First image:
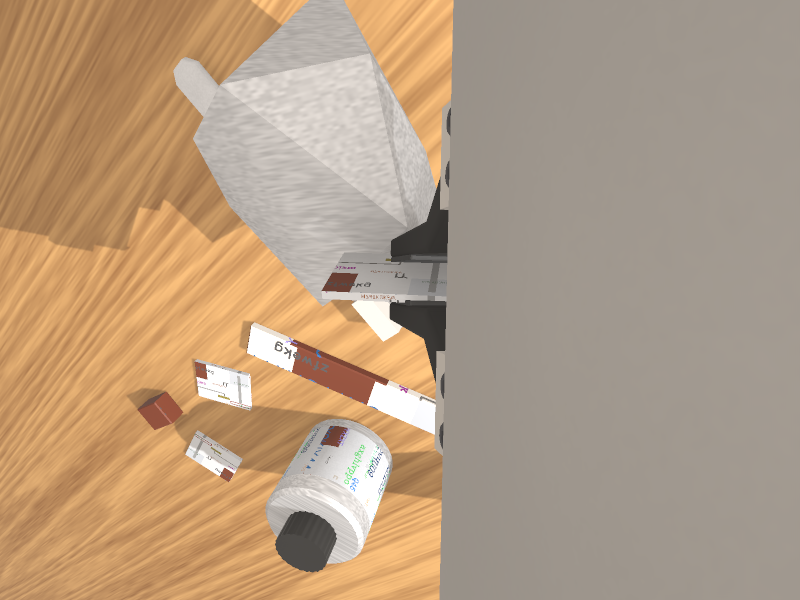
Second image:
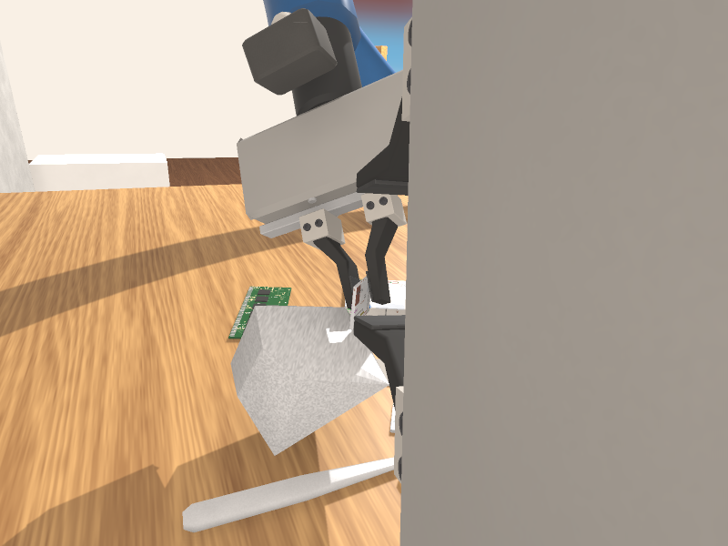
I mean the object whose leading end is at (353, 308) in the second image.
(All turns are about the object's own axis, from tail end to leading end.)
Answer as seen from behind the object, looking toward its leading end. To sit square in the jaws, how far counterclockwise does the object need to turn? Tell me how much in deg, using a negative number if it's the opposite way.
-26
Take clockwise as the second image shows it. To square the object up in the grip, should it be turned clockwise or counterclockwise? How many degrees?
26 degrees counterclockwise
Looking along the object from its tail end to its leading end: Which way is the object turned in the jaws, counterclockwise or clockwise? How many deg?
26 degrees counterclockwise
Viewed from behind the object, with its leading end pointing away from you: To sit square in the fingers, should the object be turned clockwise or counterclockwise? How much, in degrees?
26 degrees clockwise
